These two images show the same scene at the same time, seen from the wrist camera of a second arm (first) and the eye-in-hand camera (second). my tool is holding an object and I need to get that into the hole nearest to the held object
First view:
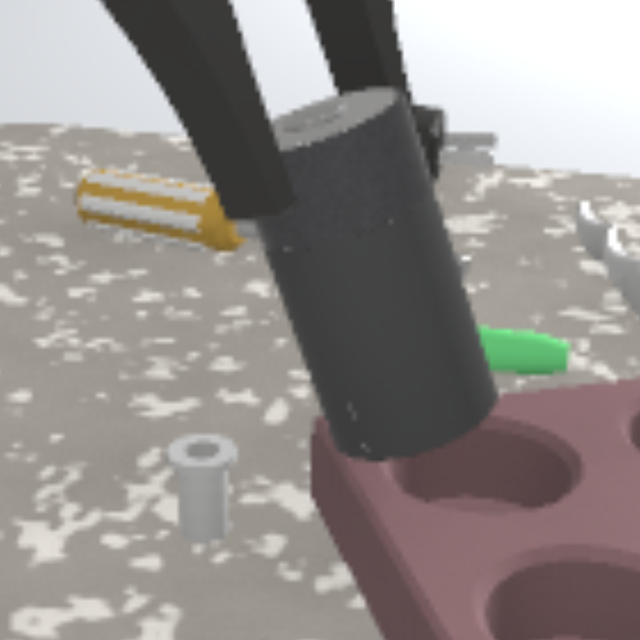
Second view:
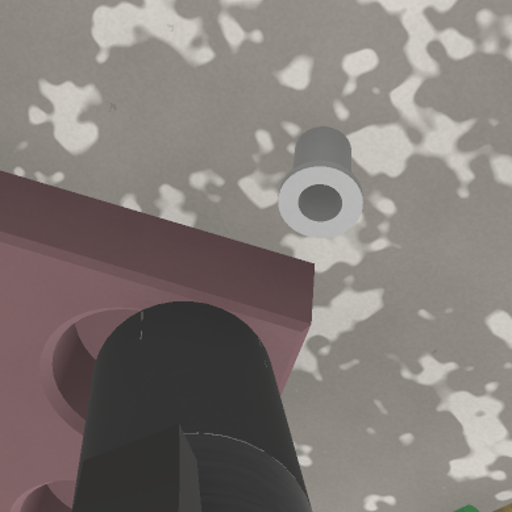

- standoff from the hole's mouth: 7 mm
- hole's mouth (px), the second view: (134, 386)

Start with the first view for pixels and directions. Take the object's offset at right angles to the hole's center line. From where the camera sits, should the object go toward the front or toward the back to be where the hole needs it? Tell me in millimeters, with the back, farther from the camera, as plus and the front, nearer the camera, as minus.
-4 mm

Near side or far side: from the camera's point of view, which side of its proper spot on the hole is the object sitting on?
Far side
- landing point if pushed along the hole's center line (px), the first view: (413, 447)
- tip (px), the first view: (414, 417)
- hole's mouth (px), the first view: (480, 461)
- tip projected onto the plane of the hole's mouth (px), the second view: (188, 359)

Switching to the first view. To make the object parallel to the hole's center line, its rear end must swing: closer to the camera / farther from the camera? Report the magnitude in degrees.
0 degrees

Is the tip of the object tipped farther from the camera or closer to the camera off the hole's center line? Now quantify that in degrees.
0 degrees
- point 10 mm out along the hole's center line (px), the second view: (123, 423)
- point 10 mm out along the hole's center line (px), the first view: (483, 414)
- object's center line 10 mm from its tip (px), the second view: (184, 412)
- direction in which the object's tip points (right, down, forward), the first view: [0.33, 0.88, 0.36]

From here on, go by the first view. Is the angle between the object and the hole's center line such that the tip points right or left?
right
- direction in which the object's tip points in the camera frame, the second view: [-0.02, -0.27, 0.96]
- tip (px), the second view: (182, 384)
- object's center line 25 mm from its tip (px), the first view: (376, 301)

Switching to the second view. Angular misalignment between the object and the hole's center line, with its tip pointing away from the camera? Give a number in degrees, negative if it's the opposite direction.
17

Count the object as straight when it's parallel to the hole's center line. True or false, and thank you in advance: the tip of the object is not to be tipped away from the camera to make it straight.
True
